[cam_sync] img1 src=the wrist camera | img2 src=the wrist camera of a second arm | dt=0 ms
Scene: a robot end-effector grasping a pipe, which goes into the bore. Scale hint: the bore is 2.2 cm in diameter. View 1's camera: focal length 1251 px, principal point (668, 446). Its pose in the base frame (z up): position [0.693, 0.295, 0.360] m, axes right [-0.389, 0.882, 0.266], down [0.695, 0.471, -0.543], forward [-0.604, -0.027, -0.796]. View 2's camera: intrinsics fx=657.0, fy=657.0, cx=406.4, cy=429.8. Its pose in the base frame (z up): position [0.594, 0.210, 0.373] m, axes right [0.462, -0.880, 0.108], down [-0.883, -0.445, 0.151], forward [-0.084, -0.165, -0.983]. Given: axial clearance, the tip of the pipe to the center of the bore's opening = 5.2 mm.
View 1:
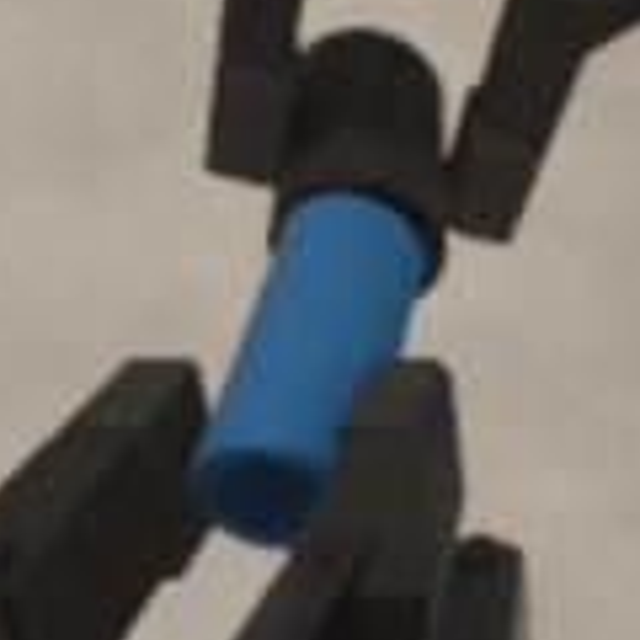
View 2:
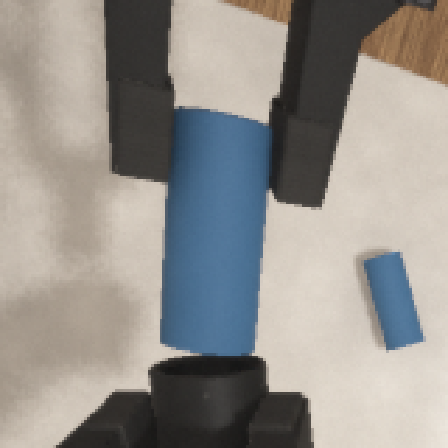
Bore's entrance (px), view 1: (359, 249)
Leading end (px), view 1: (353, 253)
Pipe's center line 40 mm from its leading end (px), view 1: (291, 449)
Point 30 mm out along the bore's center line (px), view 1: (351, 384)
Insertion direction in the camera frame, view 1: [-0.13, -0.73, 0.67]
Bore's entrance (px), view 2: (208, 364)
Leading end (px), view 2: (208, 345)
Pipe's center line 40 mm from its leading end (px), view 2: (219, 164)
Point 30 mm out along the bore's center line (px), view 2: (195, 234)
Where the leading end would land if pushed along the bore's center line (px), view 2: (210, 367)
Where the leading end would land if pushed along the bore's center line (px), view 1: (354, 232)
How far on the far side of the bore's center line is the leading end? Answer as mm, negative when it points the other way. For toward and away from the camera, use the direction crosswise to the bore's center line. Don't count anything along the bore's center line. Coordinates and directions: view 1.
-3.3
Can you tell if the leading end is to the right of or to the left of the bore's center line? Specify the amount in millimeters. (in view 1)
Left, 0.8 mm
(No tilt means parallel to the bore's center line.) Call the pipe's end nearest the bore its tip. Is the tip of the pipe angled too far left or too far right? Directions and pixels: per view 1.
Too far right
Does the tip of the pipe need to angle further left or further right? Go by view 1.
Further left
